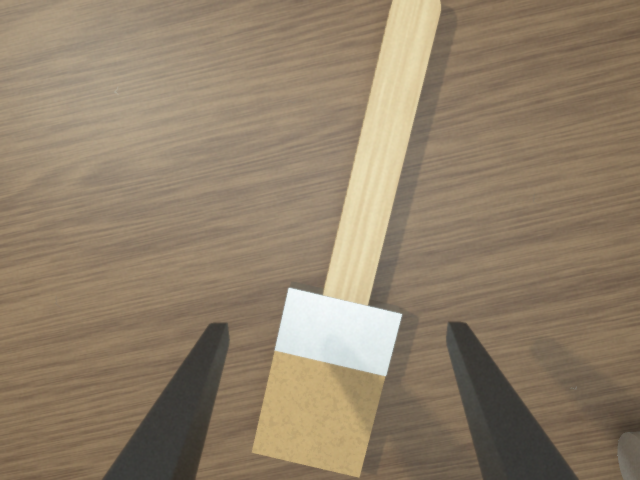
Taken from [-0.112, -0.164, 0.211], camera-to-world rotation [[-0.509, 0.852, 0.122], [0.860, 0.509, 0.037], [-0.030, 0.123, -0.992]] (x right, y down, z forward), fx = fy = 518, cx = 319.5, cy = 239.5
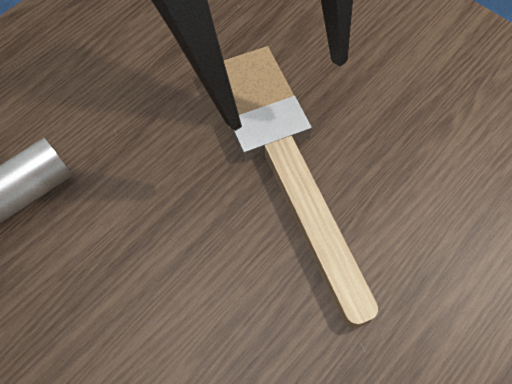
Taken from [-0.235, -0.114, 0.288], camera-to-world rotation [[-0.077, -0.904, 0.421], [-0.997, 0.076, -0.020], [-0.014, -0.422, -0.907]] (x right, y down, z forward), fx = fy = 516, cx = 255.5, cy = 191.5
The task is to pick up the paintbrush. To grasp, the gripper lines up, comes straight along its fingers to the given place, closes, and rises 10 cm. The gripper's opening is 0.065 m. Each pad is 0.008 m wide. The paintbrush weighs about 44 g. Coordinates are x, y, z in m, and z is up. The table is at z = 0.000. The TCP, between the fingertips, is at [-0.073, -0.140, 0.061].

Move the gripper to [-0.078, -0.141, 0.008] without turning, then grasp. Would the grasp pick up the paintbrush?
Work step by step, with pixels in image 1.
Open fingertips: [260, 281] and [423, 280]
Their height above the table: 0.008 m
Way in: clear.
The fingers overlap it by 0.007 m from their tips.
Width at the pads: 0.034 m
Once gripped, the pads press on it about 15° from head-on.
Weight: about 44 g
Center of mass: [347, 286]
The pads can hold that.
Answer: Yes
